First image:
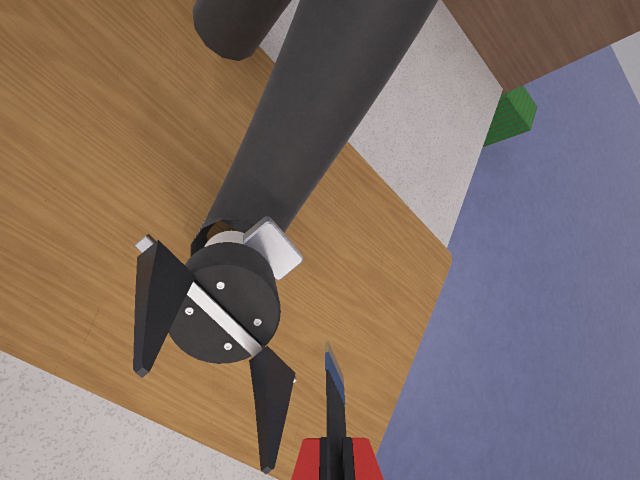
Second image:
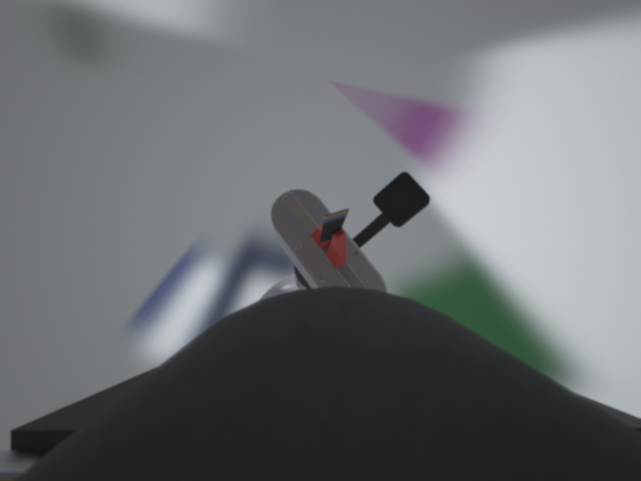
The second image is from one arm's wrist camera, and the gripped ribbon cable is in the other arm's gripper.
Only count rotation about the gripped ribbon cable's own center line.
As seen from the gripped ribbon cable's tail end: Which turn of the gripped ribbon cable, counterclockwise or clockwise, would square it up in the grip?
clockwise

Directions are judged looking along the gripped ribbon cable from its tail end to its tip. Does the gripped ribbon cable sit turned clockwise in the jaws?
no

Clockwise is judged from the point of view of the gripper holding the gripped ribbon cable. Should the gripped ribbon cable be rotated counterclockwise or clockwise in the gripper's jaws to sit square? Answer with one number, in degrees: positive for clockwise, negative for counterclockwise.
18
